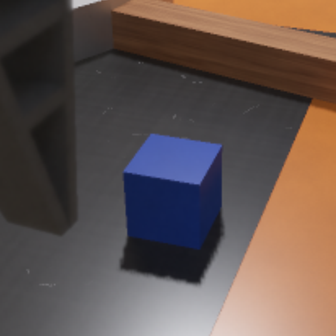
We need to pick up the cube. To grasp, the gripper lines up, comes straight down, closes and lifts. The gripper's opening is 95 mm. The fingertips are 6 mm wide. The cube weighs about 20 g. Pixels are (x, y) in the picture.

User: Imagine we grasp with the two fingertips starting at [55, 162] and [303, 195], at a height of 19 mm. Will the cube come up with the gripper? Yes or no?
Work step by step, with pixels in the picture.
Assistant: Way in: clear.
The fingers overlap it by 9 mm from their tips.
Width at the pads: 28 mm
Once gripped, the pads press on it head-on.
Weight: about 20 g
Center of mass: [174, 190], 1 mm horizontally from the middle of where it's gripped
The pads can hold that.
Answer: Yes
